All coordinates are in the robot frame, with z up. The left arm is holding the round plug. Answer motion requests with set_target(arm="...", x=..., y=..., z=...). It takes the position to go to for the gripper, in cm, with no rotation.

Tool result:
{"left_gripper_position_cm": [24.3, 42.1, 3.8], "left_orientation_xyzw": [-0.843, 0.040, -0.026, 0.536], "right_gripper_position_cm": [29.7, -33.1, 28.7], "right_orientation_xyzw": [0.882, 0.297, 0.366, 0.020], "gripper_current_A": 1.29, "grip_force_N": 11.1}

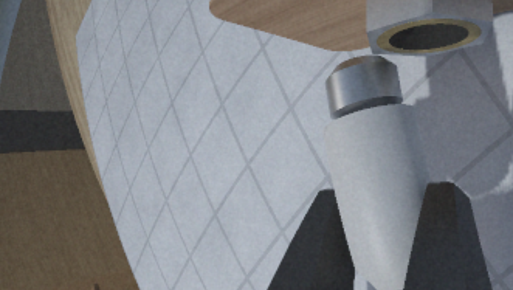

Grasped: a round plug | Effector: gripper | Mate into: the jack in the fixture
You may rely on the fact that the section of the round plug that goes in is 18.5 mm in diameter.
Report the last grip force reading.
11.1 N
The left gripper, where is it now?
[24.3, 42.1, 3.8]
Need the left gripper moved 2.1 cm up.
set_target(arm="left", x=24.3, y=42.1, z=5.9)
